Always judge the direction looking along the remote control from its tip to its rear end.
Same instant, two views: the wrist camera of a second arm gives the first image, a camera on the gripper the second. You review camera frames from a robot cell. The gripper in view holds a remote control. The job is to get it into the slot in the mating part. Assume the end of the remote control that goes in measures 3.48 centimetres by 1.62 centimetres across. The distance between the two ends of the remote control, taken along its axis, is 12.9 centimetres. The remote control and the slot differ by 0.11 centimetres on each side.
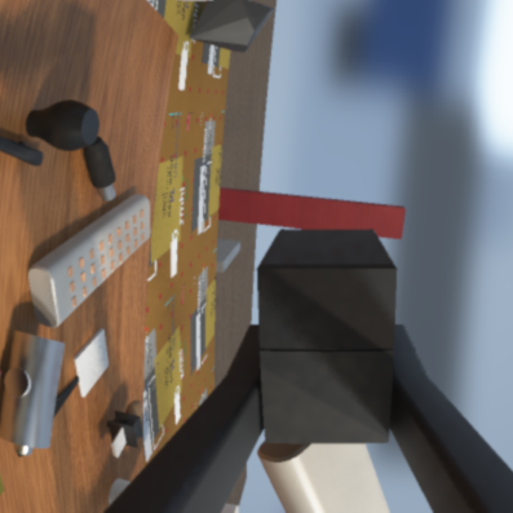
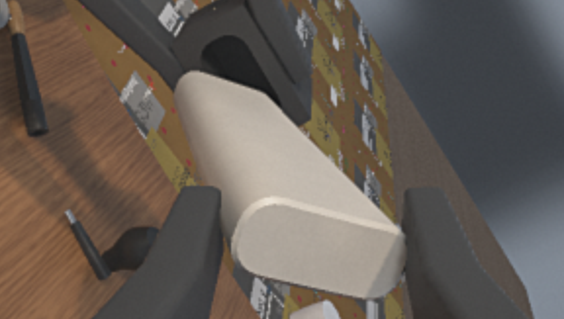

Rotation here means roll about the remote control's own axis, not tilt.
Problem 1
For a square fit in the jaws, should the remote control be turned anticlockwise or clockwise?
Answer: clockwise
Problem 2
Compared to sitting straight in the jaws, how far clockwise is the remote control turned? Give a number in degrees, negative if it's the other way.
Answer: -20
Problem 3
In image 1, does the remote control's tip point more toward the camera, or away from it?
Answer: toward
